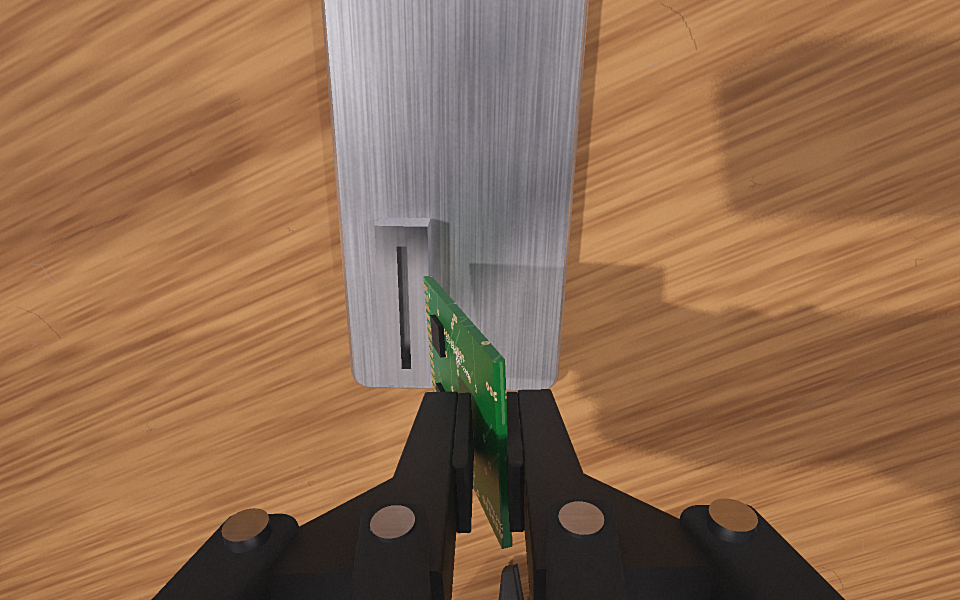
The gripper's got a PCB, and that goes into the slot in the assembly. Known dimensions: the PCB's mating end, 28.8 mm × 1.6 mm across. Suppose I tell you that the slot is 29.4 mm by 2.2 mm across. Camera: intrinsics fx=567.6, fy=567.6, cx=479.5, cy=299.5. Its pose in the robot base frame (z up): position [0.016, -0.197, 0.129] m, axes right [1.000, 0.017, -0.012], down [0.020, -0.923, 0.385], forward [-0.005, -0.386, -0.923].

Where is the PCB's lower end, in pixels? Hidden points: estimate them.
(432,342)
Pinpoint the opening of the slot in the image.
(404,310)
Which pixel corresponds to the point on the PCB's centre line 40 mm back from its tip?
(489,436)
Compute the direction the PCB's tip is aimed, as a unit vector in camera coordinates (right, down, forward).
[-0.28, -0.27, 0.92]
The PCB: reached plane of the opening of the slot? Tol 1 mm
no
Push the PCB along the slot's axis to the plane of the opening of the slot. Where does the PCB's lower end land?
(435,324)
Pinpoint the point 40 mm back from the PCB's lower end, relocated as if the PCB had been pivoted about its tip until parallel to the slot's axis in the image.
(407,468)
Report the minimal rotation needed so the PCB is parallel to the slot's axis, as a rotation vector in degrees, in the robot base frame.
[6, -17, 0]
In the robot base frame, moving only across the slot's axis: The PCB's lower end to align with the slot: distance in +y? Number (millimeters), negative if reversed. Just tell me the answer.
+3.4
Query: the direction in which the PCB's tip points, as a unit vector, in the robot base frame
[-0.29, -0.11, -0.95]
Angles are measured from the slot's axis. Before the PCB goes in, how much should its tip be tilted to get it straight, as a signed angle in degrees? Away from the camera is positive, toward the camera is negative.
-11°
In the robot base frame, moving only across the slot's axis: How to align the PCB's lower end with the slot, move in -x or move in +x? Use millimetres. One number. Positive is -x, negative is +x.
+6.9
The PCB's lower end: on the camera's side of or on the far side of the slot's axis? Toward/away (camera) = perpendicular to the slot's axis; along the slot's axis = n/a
far side
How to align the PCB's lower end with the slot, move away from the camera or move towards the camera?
towards
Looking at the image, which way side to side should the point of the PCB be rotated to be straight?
Right
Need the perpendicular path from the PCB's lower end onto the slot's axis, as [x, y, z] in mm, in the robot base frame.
[-6.9, 3.4, 0.0]
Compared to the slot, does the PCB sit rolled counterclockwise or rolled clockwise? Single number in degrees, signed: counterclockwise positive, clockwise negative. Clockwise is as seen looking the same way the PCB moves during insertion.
+3
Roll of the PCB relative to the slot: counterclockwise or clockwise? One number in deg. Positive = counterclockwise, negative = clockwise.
+3
